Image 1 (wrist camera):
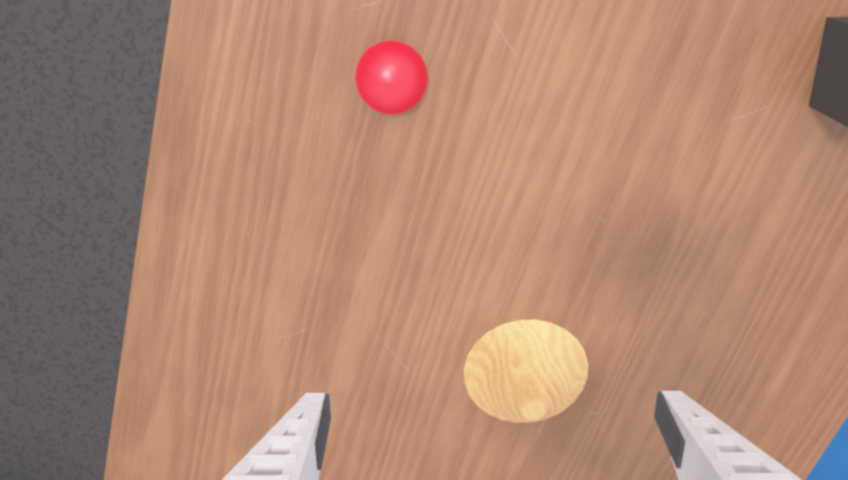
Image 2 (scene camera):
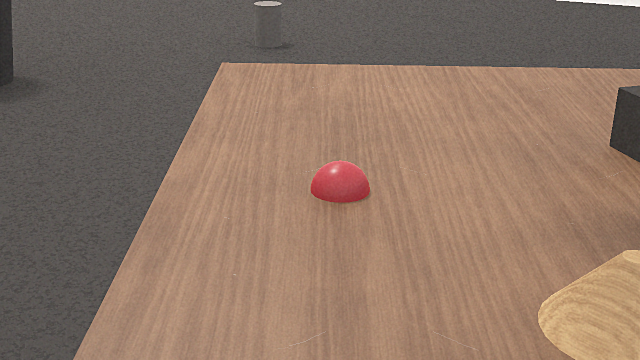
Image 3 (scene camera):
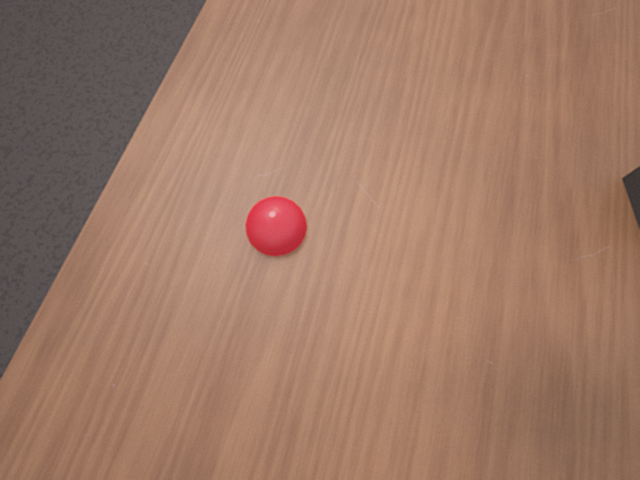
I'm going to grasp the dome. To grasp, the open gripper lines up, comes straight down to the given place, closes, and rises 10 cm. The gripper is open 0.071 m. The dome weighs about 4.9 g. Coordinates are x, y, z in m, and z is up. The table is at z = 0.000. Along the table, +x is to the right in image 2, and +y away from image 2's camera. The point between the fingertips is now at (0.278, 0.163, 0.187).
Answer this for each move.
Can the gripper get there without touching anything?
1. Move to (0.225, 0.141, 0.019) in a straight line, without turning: Yes
